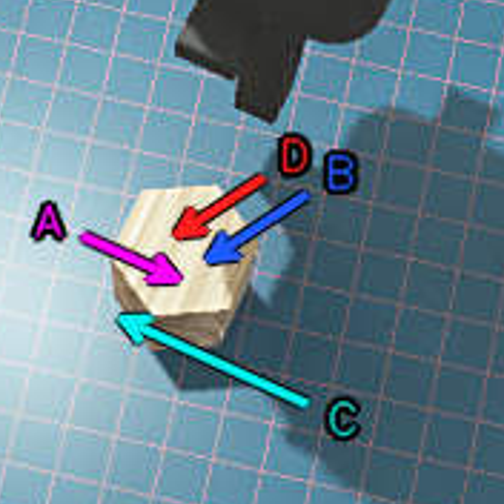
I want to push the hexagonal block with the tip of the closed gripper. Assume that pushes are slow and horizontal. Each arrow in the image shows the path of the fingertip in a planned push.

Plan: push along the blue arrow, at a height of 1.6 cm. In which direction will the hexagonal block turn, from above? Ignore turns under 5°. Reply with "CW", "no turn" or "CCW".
no turn
